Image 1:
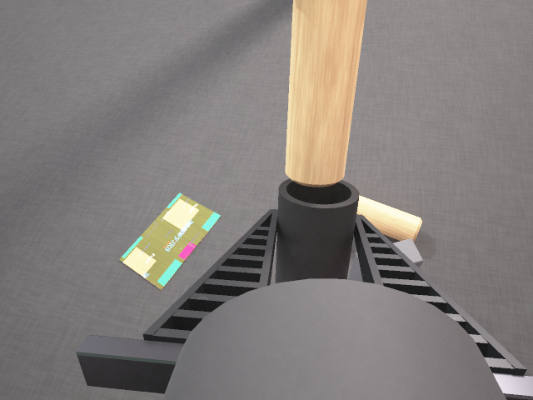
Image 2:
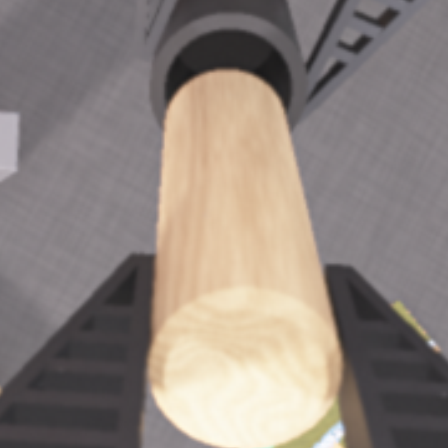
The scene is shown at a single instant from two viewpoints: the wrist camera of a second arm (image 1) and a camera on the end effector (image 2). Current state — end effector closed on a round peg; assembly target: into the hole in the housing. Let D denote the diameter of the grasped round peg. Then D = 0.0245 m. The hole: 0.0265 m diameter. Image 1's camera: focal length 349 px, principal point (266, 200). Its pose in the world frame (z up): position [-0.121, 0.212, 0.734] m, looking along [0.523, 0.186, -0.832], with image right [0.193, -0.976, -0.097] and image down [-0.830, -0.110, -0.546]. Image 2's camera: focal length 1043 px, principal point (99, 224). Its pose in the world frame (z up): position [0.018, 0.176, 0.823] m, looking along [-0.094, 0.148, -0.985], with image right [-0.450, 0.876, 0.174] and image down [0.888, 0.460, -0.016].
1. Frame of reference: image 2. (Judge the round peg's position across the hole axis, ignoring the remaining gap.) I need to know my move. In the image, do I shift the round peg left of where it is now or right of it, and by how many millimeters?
Right of it, 1.0 mm
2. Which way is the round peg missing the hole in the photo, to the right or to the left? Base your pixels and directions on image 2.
It's missing it to the left.
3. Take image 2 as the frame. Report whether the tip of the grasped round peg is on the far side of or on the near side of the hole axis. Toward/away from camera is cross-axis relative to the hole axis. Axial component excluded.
far side
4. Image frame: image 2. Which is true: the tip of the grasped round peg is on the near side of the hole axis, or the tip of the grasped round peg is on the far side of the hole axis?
far side
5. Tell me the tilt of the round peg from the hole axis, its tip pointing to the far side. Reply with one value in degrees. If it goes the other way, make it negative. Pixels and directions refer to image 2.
+1
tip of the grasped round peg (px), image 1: (314, 176)
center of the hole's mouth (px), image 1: (318, 190)
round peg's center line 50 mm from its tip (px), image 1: (325, 47)
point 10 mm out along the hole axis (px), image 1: (320, 167)
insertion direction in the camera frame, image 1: [-0.02, 0.90, 0.43]
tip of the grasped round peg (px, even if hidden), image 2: (224, 124)
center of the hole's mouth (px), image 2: (227, 90)
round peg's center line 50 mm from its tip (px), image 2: (233, 229)
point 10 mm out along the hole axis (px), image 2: (229, 107)
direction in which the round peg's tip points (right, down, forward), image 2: [0.08, -0.43, 0.90]
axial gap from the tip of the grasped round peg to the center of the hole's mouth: 0.33 cm
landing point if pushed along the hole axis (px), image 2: (224, 118)
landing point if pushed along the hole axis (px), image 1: (313, 184)
